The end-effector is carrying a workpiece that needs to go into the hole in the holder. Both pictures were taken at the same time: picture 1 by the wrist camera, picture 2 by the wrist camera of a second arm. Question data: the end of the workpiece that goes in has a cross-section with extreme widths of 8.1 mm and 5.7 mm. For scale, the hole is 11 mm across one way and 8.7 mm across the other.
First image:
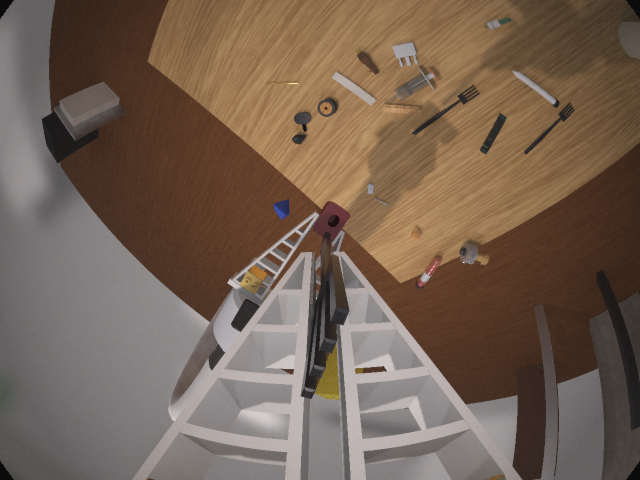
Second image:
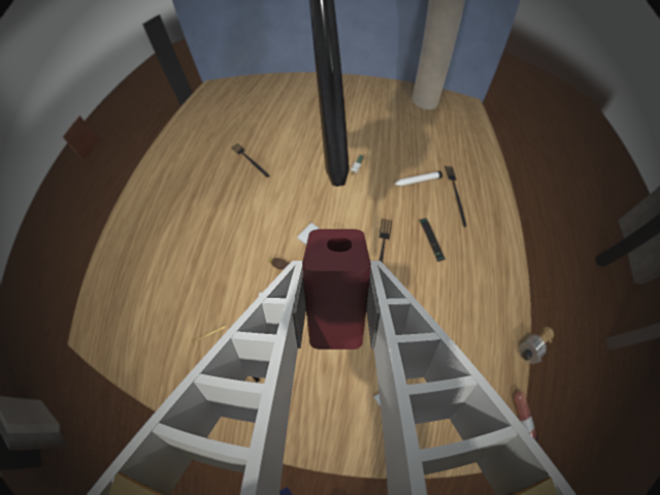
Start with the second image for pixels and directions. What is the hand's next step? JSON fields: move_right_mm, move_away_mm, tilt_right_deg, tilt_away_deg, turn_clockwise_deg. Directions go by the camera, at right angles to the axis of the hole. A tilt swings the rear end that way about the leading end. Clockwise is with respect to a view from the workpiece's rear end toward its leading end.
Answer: {"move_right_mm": 0.4, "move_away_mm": 11.7, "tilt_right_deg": 4, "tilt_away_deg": 0, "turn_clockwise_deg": 17}

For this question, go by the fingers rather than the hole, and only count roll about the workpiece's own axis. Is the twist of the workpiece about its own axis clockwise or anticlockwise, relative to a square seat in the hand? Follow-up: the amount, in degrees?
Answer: 19 deg clockwise
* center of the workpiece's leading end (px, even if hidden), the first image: (326, 236)
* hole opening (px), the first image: (333, 221)
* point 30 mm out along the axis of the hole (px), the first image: (337, 225)
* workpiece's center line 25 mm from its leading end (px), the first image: (326, 241)
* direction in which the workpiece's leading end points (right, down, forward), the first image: [0.03, -0.14, 0.99]
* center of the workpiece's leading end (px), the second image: (338, 184)
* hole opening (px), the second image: (339, 244)
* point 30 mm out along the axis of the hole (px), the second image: (339, 157)
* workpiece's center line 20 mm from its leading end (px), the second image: (332, 109)
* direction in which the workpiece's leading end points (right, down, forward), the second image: [0.09, 0.88, 0.47]
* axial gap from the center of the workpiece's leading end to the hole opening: 24.3 mm
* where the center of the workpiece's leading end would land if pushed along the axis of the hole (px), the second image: (338, 261)
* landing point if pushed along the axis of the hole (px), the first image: (325, 231)

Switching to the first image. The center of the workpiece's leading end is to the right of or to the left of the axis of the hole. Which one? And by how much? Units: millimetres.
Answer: 7.0 mm left

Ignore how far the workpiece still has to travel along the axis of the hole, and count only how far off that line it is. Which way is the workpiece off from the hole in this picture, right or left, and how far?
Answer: Left, 7.0 mm

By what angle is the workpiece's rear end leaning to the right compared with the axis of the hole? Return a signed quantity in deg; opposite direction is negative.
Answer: -3
